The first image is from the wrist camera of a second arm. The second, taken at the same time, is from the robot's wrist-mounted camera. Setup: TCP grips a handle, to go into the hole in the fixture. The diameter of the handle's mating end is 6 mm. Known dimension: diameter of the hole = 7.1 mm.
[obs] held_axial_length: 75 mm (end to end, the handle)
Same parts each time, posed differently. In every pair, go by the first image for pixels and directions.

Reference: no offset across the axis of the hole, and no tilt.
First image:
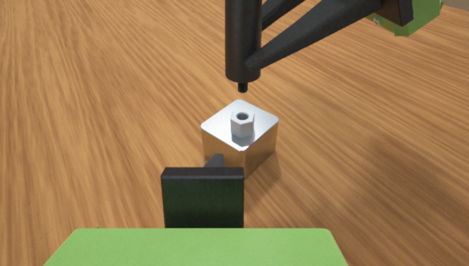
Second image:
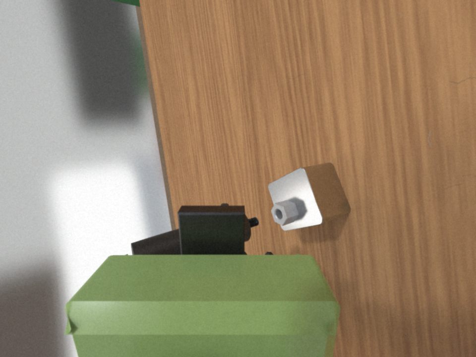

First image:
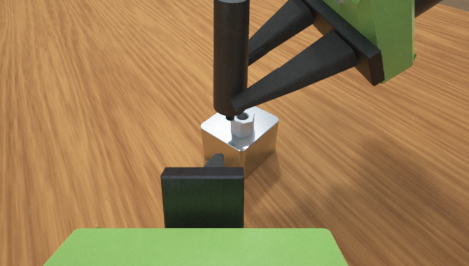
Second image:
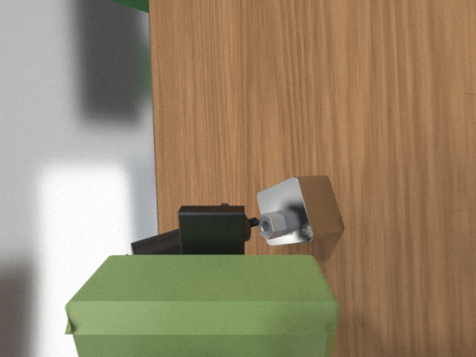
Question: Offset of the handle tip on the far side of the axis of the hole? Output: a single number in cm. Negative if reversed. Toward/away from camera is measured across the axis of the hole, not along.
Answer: -0.24

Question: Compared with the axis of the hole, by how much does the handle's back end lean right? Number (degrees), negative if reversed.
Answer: +2
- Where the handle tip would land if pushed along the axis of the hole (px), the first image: (229, 118)

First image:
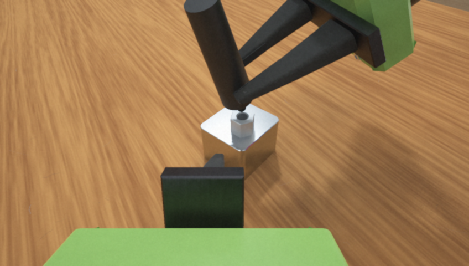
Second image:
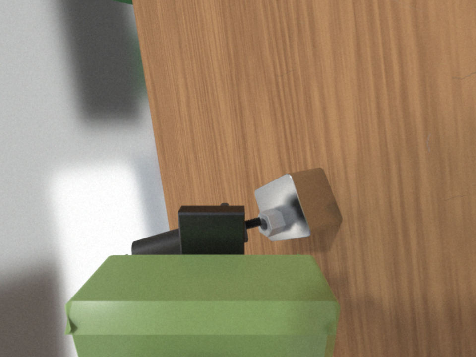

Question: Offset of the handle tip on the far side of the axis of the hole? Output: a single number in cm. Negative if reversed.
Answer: +0.36

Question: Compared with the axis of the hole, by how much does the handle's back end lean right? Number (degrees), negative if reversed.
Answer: -14
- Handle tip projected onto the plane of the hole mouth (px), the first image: (241, 112)

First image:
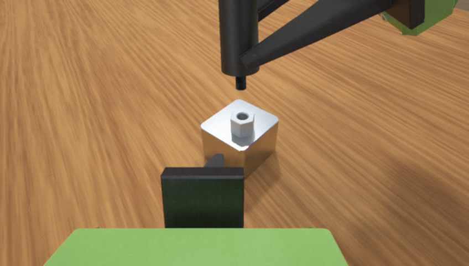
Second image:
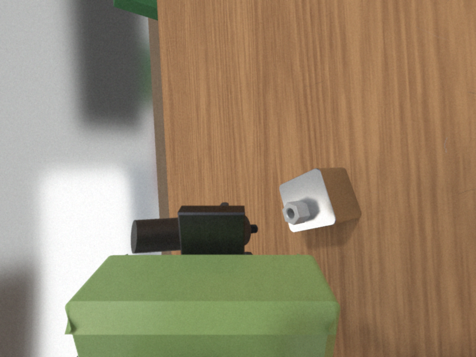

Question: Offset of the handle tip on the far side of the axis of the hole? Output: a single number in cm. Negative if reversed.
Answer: -0.92

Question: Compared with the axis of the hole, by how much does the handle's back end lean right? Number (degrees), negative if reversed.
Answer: -2
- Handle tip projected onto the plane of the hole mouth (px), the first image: (241, 125)
